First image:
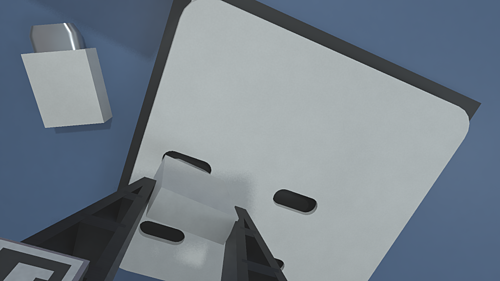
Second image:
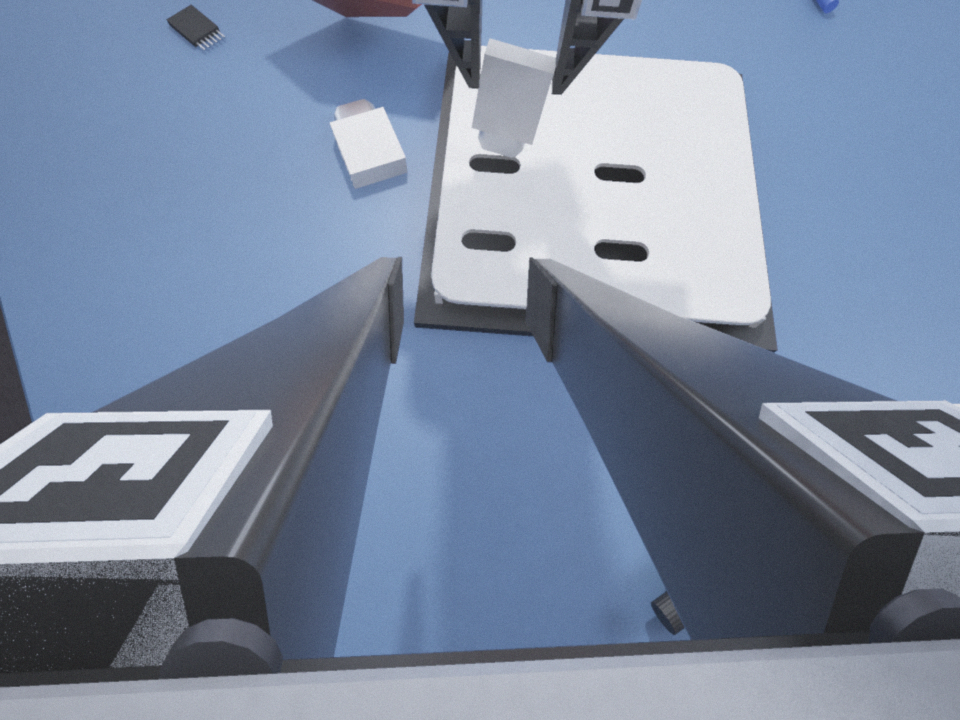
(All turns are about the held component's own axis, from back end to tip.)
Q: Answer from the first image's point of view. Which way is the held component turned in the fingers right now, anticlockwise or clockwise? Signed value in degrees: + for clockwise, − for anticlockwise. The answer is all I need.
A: 7.8
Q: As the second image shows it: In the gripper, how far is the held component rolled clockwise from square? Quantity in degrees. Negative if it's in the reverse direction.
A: 7.8
